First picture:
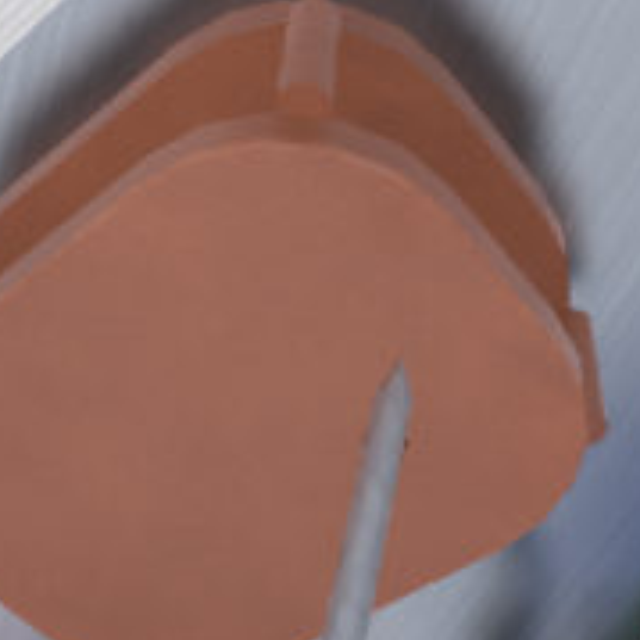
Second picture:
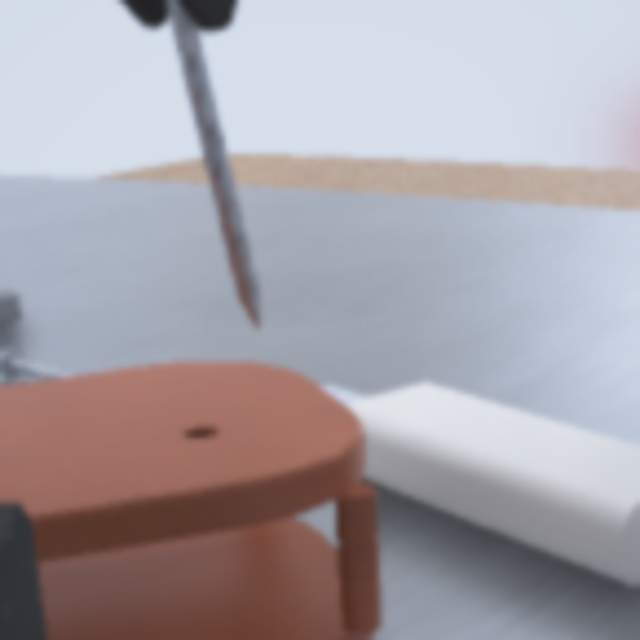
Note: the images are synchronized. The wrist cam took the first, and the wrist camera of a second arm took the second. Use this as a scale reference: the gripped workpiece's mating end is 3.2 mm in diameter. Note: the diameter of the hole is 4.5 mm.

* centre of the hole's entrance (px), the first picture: x=384, y=443
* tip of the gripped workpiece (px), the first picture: x=401, y=360
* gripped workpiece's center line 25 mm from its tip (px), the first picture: x=354, y=585
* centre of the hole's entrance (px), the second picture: x=201, y=432
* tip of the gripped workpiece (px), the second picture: x=257, y=327
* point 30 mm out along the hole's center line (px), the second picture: x=181, y=190
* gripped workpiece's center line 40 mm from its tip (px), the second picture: x=185, y=32
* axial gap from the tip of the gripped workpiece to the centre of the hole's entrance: 0.0090 m
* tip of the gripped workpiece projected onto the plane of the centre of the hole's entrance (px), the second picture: x=262, y=393
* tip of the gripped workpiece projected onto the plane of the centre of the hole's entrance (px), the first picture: x=402, y=300
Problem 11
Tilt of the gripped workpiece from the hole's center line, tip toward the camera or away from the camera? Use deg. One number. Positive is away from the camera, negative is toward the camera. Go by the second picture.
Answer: 2.7
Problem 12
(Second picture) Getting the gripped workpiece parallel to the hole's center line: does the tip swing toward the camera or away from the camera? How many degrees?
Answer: toward, 2.7°
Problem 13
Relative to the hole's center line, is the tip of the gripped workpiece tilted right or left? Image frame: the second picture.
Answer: right
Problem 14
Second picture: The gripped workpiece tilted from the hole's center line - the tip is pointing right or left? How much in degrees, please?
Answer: right, 9.2°
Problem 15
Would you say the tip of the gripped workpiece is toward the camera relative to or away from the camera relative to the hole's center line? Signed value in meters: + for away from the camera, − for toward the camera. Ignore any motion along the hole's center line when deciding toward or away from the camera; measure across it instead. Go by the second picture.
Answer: 0.0153
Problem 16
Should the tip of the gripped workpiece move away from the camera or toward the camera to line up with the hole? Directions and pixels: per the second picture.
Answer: toward
